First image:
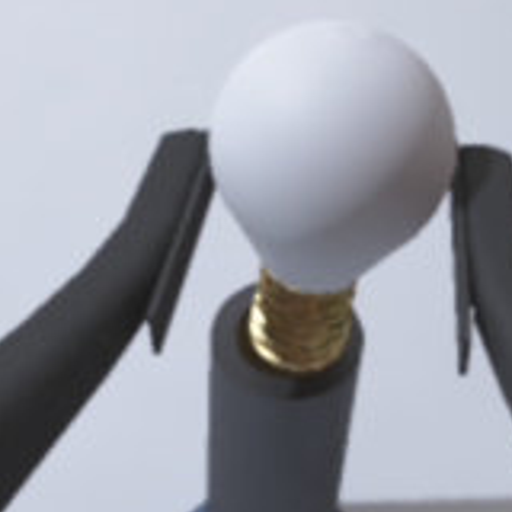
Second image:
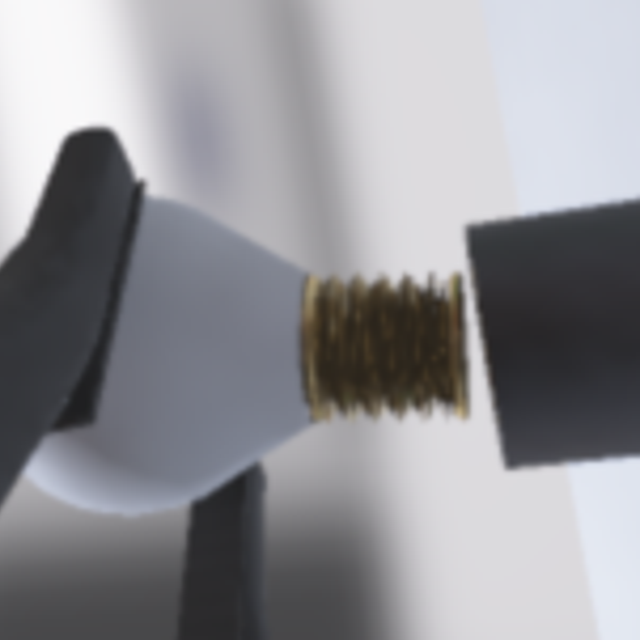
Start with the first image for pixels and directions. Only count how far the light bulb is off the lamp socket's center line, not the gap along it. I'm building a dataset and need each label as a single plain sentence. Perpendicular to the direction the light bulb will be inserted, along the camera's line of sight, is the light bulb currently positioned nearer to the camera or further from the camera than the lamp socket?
It is positioned nearer to the camera.
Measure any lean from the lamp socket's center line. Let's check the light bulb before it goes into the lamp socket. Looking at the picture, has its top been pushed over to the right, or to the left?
Right
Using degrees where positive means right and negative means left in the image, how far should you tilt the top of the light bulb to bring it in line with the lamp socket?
-3.7°
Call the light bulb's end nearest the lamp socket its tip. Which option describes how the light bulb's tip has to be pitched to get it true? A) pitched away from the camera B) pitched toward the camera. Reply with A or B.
A
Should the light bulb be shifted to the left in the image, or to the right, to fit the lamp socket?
It should be shifted to the left.
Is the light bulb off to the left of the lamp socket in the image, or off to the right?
It's off to the right.
